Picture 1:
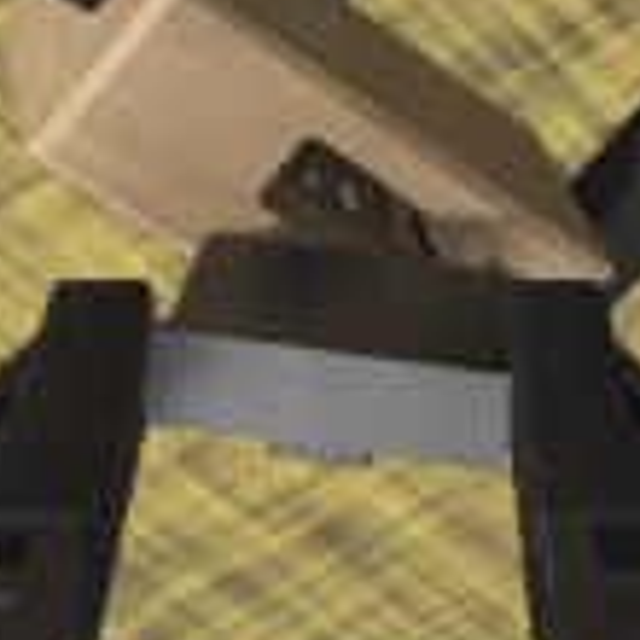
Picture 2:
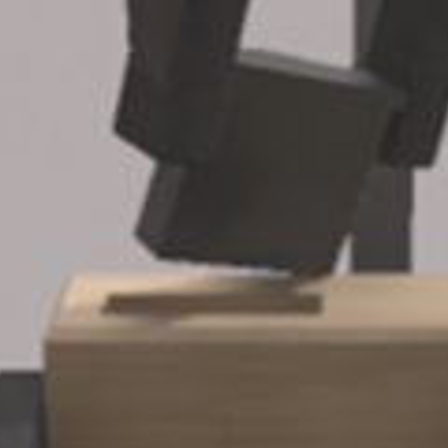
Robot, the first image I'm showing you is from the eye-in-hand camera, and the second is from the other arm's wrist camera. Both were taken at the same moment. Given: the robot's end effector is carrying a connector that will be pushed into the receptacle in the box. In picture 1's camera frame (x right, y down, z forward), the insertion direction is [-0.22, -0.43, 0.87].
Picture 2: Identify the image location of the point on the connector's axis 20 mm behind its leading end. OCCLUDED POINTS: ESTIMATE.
(291, 91)
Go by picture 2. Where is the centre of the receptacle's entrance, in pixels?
(212, 303)
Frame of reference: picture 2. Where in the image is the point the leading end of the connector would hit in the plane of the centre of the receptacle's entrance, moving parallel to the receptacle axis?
(235, 290)
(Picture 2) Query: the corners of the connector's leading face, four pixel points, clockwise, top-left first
(129, 235), (305, 253), (335, 278), (156, 262)
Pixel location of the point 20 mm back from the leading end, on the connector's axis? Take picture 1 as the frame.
(330, 385)
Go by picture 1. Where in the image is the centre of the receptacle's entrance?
(398, 243)
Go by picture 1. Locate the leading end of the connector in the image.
(351, 291)
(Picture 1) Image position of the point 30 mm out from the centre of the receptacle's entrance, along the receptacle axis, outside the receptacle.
(485, 451)
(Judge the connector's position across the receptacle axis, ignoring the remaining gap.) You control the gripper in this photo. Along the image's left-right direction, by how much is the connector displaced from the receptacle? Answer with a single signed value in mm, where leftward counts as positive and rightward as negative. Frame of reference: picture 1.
+4.8 mm
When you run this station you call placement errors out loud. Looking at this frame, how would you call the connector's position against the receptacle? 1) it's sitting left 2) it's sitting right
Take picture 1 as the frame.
1
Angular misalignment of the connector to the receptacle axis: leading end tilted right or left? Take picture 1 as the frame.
Right
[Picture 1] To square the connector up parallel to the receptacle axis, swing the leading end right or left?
Left
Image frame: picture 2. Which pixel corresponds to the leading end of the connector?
(235, 257)
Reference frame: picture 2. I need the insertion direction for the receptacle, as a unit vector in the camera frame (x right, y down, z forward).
[0.00, 0.94, 0.34]
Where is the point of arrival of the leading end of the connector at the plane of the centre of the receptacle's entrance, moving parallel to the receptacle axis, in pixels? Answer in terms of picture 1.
(342, 267)
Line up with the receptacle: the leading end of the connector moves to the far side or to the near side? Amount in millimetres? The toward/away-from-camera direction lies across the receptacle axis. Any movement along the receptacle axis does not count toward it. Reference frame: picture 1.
Near side, 0.2 mm
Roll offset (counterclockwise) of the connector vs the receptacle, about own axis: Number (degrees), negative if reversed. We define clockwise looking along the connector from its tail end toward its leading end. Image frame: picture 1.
32
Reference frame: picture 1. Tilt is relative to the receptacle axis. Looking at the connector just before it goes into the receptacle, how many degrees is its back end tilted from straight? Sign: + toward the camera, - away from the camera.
+15°
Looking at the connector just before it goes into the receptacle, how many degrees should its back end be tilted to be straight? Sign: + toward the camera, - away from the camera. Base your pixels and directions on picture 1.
-15°
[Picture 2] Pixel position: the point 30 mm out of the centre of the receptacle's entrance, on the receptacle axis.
(207, 34)
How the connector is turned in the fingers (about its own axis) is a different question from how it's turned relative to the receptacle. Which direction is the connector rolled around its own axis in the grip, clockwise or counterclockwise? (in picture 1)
Clockwise
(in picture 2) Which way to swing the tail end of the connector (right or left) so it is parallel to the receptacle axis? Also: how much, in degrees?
Left, 18 deg
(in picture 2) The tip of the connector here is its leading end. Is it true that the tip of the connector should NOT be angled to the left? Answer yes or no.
yes
